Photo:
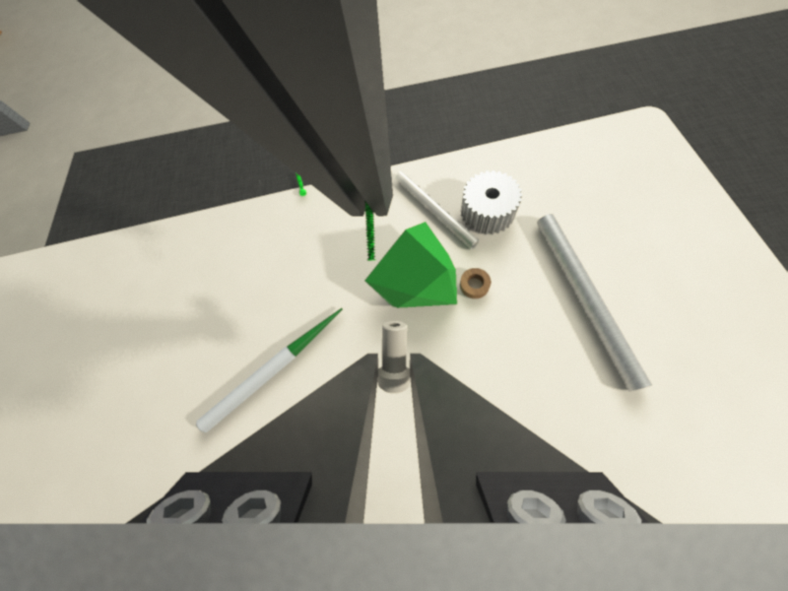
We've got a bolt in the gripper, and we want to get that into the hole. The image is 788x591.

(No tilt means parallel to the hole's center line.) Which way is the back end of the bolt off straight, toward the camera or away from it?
Away from the camera, by 10°.
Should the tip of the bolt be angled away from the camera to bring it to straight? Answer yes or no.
yes
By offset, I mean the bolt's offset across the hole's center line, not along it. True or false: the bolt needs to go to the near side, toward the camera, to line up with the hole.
False
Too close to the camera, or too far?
Too close.
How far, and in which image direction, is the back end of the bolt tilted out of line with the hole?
2° to the left
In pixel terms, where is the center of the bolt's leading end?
[371, 260]
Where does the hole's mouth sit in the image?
[394, 324]
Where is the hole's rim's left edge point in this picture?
[388, 324]
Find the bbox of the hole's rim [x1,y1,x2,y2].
[388, 322, 400, 326]
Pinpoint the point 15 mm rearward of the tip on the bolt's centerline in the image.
[369, 212]
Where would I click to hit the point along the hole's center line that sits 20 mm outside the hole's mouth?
[395, 267]
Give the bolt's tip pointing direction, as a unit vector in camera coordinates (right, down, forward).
[0.03, 1.00, 0.08]
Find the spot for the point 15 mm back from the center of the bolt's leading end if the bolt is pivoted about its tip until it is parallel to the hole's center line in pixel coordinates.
[371, 211]
